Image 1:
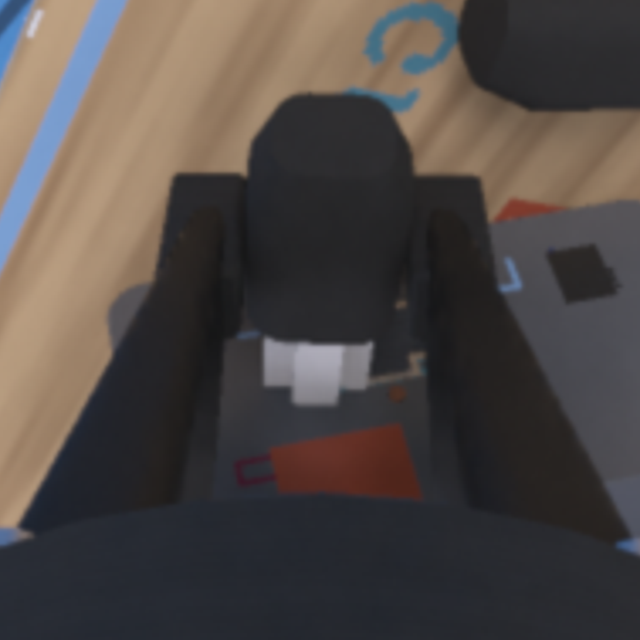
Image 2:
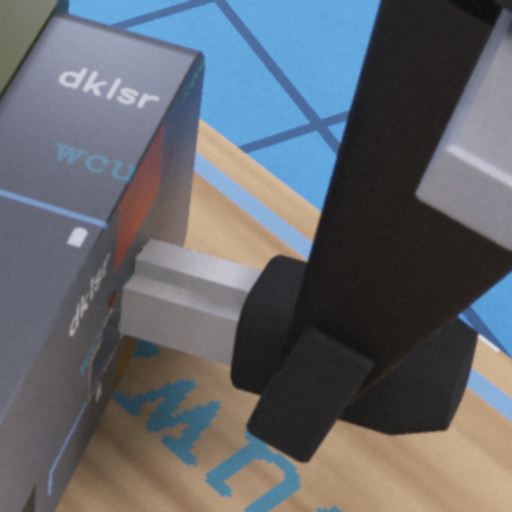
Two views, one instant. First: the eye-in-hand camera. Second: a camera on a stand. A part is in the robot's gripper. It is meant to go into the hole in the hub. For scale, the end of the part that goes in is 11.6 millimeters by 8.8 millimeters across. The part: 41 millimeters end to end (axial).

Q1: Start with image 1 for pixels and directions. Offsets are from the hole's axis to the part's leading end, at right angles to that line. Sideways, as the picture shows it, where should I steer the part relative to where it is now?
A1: Further right
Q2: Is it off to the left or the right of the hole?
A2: left
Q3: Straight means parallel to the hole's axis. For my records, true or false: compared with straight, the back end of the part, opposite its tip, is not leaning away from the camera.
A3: True
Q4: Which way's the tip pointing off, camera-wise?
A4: Away from the camera.
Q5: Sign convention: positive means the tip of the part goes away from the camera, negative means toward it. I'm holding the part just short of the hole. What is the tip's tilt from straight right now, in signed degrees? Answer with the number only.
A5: 3.0
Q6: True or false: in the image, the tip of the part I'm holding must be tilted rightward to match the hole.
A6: True
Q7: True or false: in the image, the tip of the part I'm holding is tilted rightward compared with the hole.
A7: False
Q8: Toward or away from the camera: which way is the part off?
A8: Toward the camera
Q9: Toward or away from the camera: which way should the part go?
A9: Away from the camera
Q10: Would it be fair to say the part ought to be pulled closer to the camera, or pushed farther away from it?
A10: pushed
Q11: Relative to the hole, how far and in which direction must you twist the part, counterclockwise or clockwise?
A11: Twist it 13.3° counterclockwise.
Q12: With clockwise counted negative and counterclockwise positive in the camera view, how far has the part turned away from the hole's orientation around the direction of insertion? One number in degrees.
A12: -13.3°
